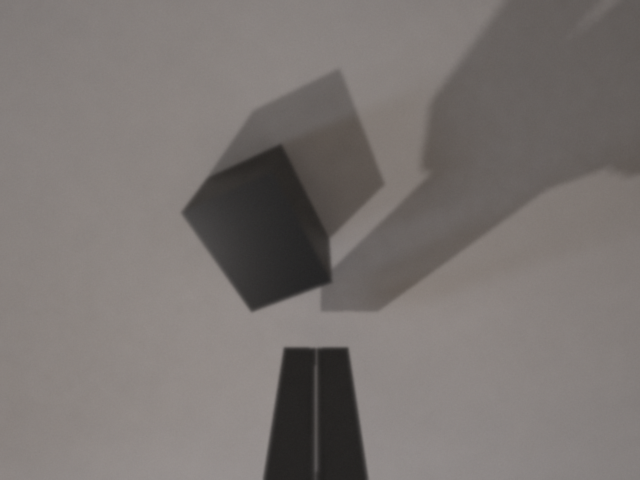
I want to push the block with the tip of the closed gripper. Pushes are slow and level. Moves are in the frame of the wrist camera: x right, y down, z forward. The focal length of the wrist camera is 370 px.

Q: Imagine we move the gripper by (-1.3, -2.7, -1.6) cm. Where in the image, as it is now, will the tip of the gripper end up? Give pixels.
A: (258, 269)

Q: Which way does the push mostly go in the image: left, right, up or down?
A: up

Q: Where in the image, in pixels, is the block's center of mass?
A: (266, 227)

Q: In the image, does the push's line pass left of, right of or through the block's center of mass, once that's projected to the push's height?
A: Left of it

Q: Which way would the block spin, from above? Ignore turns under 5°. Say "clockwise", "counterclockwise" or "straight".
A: clockwise

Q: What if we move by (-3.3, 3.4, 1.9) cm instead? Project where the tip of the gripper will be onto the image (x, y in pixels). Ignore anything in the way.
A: (216, 448)

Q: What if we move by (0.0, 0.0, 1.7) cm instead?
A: (316, 345)
